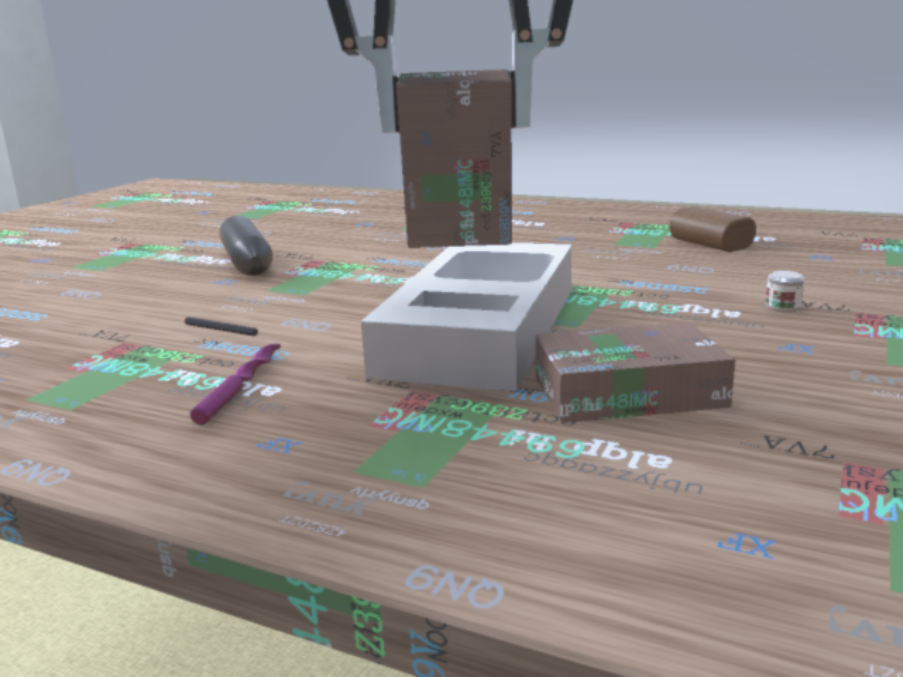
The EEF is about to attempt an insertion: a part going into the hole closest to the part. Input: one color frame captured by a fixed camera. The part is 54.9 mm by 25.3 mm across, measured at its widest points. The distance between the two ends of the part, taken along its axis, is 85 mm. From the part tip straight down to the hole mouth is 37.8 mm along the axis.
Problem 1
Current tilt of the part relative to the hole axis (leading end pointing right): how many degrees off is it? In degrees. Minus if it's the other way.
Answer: 0

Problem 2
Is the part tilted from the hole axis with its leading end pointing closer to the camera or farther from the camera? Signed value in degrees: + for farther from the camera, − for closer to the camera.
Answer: 9

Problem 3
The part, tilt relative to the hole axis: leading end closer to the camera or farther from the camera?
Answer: Farther

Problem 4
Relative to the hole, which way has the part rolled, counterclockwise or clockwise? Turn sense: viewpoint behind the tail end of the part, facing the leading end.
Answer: Counterclockwise

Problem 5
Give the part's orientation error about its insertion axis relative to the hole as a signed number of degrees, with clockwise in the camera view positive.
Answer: -16°

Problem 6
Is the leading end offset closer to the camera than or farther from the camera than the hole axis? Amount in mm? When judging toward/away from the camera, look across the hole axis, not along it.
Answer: Hard to tell from this view: probably between 17.0 mm closer and 5.0 mm closer. A closer look or another angle would help.

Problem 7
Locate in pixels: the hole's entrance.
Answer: (463, 300)

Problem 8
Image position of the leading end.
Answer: (459, 238)

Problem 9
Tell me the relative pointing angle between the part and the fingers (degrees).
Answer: 17°

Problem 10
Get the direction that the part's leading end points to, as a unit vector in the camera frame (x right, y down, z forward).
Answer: [0.04, 0.87, 0.49]

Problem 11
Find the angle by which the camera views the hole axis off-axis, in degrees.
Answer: 72°

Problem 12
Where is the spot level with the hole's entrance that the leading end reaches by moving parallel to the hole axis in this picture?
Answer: (462, 304)

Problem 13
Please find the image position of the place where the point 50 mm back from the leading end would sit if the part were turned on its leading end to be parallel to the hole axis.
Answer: (456, 143)

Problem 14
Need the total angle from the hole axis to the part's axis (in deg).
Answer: 9°
